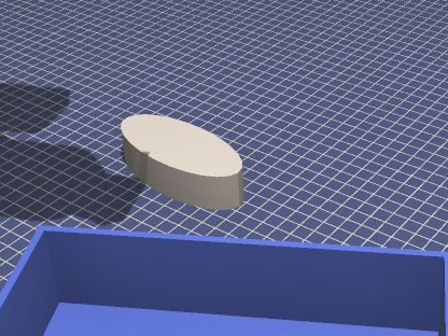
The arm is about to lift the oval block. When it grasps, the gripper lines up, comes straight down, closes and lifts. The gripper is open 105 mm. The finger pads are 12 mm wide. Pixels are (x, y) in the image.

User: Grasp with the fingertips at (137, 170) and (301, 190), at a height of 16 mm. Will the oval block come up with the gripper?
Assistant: No.
